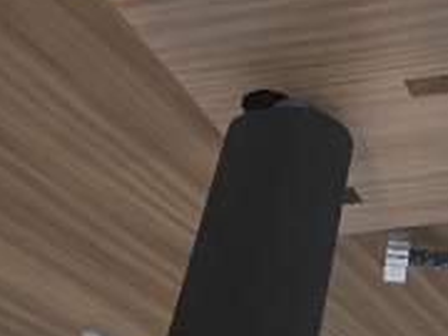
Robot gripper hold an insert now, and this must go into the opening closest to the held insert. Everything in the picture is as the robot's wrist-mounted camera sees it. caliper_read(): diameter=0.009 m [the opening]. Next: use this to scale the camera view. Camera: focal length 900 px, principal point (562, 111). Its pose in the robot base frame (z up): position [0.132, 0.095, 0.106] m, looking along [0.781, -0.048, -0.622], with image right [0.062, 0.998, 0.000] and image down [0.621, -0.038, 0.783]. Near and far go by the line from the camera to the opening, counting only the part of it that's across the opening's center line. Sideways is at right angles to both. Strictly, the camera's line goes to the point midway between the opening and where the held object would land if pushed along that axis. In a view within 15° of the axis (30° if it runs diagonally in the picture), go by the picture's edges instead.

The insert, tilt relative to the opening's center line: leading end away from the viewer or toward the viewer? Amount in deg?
0°

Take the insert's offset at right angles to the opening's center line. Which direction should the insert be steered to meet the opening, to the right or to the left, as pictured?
It should be steered to the left.

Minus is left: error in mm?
4 mm

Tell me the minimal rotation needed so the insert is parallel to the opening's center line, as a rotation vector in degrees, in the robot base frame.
[0, 0, 0]

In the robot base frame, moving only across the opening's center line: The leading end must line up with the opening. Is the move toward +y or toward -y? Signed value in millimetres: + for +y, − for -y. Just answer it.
-4

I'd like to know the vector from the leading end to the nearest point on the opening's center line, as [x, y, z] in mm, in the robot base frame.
[-1.4, -4.1, 0.0]
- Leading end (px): (297, 113)
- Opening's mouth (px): (271, 108)
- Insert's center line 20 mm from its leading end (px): (273, 214)
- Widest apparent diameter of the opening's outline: 56 px
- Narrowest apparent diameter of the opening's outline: 32 px
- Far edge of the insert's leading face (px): (293, 126)
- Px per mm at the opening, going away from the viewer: 3.6

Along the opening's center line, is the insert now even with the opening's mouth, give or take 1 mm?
Yes
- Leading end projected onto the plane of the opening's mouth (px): (297, 112)
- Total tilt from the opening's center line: 0°
